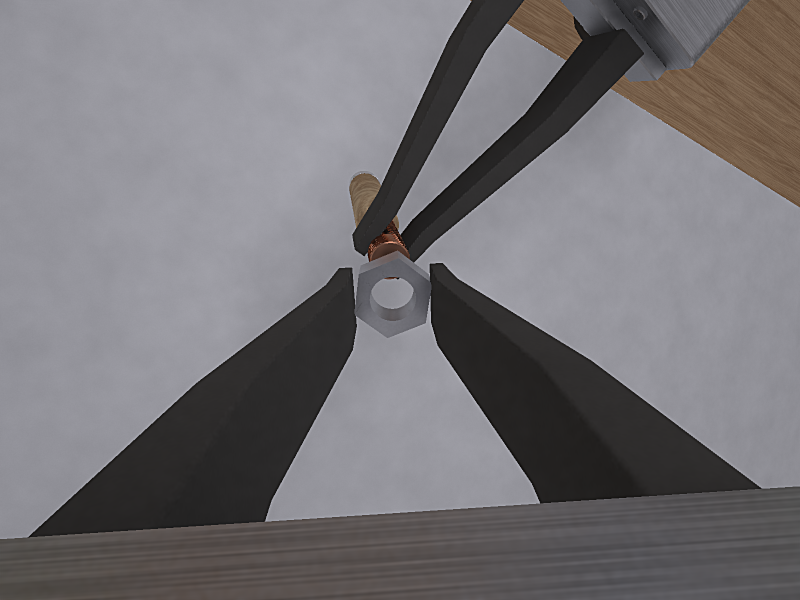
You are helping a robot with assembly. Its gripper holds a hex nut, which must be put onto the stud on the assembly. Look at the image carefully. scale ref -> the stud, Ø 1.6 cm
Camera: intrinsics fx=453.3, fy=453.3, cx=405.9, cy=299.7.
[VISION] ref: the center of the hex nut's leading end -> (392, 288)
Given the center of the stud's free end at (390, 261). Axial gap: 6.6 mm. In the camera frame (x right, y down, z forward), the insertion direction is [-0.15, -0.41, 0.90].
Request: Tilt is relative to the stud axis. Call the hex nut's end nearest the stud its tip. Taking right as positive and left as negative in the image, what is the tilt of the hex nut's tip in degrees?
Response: 3.7°
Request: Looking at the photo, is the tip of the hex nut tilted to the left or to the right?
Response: To the right.
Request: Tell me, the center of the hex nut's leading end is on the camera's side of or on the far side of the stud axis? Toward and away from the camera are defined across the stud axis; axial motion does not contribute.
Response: far side
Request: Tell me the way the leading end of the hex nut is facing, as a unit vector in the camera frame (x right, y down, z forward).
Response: [-0.04, -0.30, 0.95]
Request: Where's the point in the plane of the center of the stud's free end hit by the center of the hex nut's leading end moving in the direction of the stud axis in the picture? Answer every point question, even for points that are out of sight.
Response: (390, 281)
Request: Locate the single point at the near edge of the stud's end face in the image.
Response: (384, 244)
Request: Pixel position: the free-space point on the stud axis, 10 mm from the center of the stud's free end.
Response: (393, 270)
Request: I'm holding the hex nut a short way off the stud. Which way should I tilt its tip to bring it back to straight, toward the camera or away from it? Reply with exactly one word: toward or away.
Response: toward
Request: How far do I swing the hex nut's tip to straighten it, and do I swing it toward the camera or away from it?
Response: 8.4°, toward the camera
